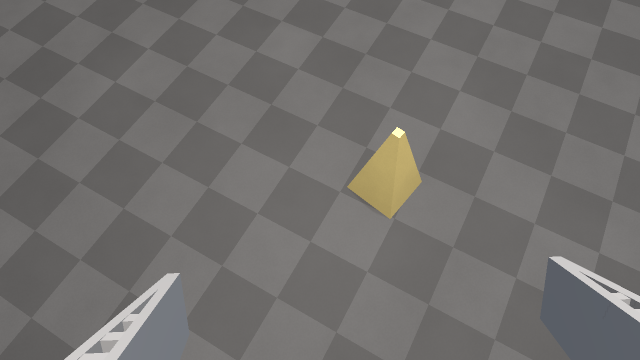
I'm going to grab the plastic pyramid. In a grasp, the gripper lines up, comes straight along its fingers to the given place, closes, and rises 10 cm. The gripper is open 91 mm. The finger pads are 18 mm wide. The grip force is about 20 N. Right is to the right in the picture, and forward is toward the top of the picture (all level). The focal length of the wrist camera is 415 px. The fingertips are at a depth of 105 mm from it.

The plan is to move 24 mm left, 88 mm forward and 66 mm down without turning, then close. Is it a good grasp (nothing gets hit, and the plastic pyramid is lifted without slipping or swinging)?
No

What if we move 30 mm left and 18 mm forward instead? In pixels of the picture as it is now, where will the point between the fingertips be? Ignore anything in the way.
(252, 231)

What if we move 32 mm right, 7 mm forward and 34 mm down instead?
(452, 295)

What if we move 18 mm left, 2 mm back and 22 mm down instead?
(297, 317)
